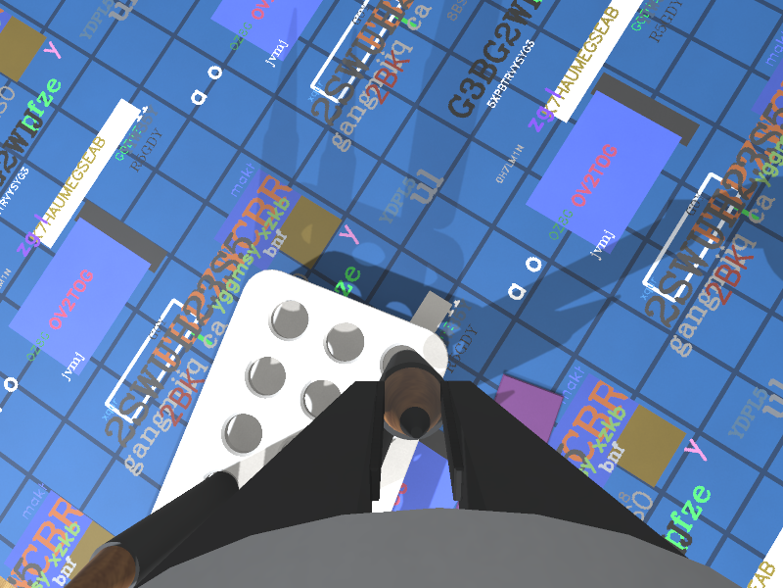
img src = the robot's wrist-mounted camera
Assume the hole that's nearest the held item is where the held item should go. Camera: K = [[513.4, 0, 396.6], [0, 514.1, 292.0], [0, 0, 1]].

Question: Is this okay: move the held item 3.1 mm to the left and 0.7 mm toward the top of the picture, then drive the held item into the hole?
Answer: No. Tilt the held item's rear end 3.5° to the left, pivoting on its leading end. Then make that move, and guide it straight in.
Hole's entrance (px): (401, 365)
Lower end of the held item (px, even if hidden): (407, 369)
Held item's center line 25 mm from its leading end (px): (407, 373)
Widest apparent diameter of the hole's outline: 40 px
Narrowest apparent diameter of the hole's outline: 39 px
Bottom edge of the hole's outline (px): (401, 385)
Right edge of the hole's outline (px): (421, 365)
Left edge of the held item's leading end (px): (390, 369)
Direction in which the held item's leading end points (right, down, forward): [0.01, 0.08, 1.00]
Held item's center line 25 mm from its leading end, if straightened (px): (403, 374)
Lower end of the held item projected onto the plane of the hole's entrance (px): (409, 366)
